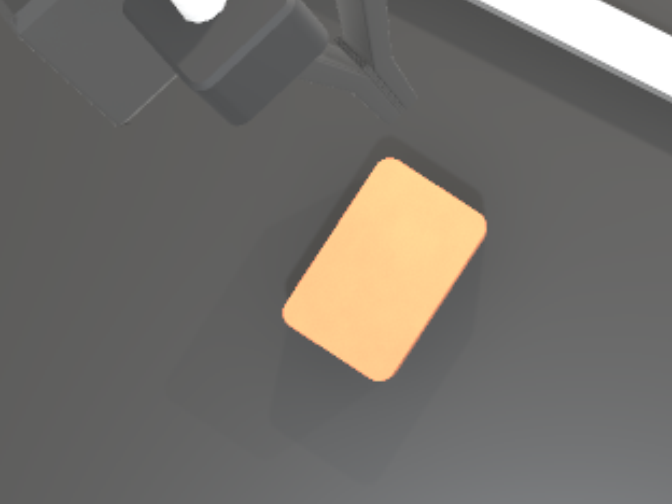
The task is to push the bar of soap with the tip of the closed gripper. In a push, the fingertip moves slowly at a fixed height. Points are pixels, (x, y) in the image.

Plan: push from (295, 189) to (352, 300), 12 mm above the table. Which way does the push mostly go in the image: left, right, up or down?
down

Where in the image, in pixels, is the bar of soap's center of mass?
(386, 270)

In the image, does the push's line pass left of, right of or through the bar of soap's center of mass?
Left of it

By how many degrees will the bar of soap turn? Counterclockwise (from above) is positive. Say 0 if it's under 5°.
30
